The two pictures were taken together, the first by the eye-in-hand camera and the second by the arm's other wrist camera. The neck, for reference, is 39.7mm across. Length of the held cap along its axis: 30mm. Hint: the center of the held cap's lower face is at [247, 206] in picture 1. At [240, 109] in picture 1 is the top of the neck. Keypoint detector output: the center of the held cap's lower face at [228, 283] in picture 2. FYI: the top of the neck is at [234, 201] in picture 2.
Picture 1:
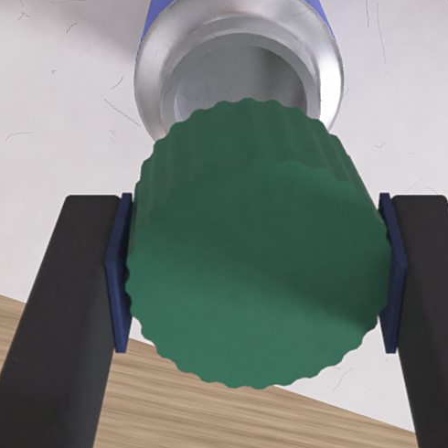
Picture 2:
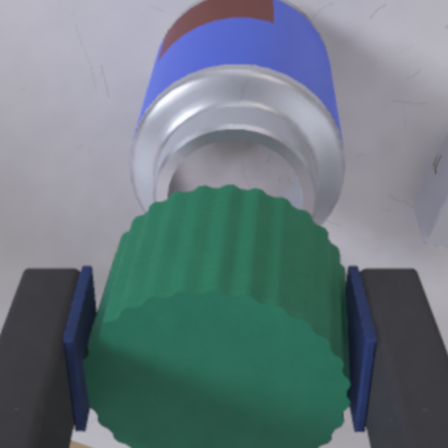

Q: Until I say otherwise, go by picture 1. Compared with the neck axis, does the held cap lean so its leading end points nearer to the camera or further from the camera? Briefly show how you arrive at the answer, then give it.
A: Leading end at [247, 206]
20 mm back along its center line: [256, 254]
If it were straight, that would be at [251, 259]
The difference has a component of 5.1 px nearer to the camera
At about 4.6 px/mm, that's 5.1 / 4.6 = 1.1 mm
Its back end leans asin(1.1 / 20) = 3° that way, so its leading end points further from the camera
=> further

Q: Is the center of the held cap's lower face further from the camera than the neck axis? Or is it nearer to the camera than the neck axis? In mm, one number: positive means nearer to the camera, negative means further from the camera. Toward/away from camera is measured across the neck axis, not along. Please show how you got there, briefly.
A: Picture 1: leading end at [247, 206], neck at [240, 109]
Picture 2: leading end at [228, 283], neck at [234, 201]
Let g be the gap along the axis, d the offset away from picture 1's camera, and s the offset to the right in picture 1
s ≈ -0.1 mm
In picture 1 it looks 19.6 mm out along the axis: 0.38 g + 0.92 d = 19.6
In picture 2 it looks 16.0 mm out along the axis: 0.51 g - 0.86 d + 0.08 s = 16.0
Solving: g = 39.7 mm, d = 4.9 mm
=> -4.9

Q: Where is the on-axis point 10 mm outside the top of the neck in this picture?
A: [242, 126]

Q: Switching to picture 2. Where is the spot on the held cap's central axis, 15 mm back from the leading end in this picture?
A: [221, 334]

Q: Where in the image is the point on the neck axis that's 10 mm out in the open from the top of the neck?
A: [233, 224]

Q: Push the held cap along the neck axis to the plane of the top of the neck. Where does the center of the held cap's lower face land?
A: [234, 184]

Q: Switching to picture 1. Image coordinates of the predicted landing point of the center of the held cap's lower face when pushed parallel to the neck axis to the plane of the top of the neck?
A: [241, 127]
